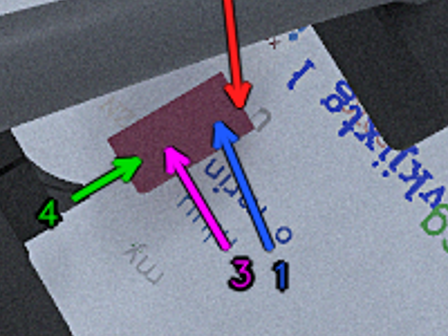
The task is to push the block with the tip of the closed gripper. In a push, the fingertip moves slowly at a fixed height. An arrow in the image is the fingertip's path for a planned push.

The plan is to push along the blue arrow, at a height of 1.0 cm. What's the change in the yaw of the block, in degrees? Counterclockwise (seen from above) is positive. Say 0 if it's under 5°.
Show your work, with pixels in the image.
The push goes from [269, 247] to [218, 125].
In the image, it goes mostly up.
The center of mass is at [183, 133].
The push's line passes right of the center of mass.
Pushing up, right of the center of mass, turns it counterclockwise.
Answer: 19
